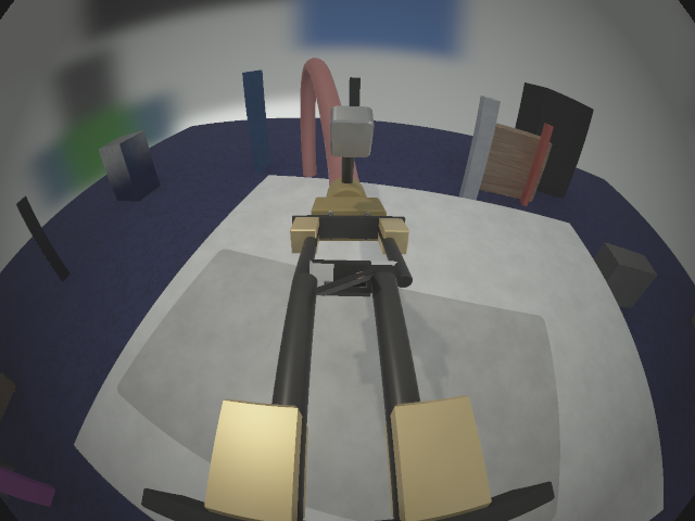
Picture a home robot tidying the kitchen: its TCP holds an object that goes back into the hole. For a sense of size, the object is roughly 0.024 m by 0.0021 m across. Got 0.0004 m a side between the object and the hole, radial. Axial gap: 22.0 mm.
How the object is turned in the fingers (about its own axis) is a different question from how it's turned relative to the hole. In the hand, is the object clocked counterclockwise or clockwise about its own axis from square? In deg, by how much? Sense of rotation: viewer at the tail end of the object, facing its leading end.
Counterclockwise, 19°
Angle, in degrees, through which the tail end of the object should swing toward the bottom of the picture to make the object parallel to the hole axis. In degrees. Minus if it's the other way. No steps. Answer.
6
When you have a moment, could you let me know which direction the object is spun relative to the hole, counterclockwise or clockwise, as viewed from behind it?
Counterclockwise
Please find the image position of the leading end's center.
(345,286)
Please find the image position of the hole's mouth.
(346,284)
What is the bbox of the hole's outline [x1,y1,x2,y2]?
[324, 281, 367, 287]
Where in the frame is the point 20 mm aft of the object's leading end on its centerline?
(344,283)
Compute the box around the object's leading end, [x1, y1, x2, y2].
[322, 275, 369, 296]
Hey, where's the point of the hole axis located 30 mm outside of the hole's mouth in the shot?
(346,287)
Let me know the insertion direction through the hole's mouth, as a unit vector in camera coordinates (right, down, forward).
[0.00, 0.06, 1.00]
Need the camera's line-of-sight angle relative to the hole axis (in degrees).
2°
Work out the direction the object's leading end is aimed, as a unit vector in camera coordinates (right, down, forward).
[0.02, 0.17, 0.99]
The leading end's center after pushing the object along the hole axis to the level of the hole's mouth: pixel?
(345,284)
